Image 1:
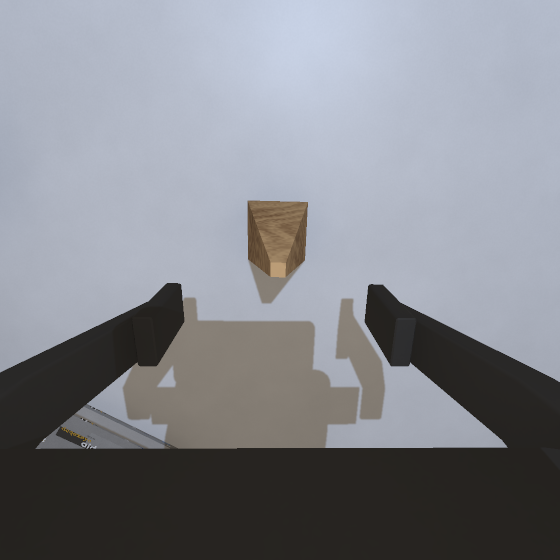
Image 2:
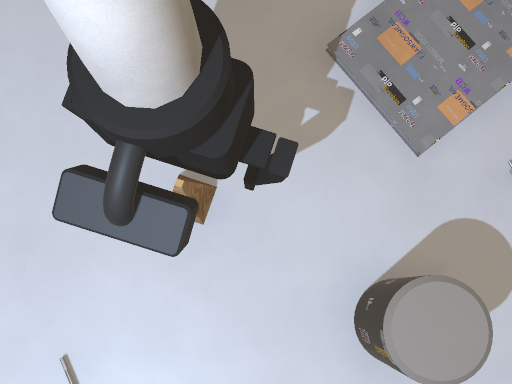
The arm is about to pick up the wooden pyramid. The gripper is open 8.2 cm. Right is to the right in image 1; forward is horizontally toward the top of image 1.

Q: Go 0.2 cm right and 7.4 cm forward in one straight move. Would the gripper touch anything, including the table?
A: No.
